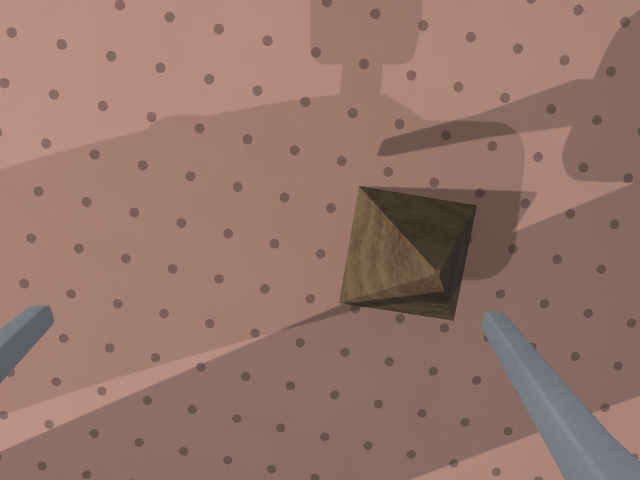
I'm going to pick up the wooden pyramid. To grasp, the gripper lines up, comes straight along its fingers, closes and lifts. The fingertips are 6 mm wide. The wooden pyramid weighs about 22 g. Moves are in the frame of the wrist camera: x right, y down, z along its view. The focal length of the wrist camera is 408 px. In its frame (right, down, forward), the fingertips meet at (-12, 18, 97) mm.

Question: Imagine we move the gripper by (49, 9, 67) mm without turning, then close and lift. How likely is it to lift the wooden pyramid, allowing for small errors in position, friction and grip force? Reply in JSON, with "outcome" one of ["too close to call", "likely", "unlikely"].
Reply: {"outcome": "unlikely"}

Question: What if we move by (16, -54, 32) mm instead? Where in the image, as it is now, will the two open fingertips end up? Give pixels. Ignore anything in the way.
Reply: (169, 124) and (491, 131)

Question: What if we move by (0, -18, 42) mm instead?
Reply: (133, 236) and (433, 241)

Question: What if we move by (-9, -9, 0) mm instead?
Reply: (12, 275) and (443, 281)

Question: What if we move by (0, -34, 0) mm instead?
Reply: (51, 168) and (482, 176)

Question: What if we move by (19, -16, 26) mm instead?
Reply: (172, 245) and (511, 251)

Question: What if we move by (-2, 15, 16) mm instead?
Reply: (82, 358) and (453, 362)
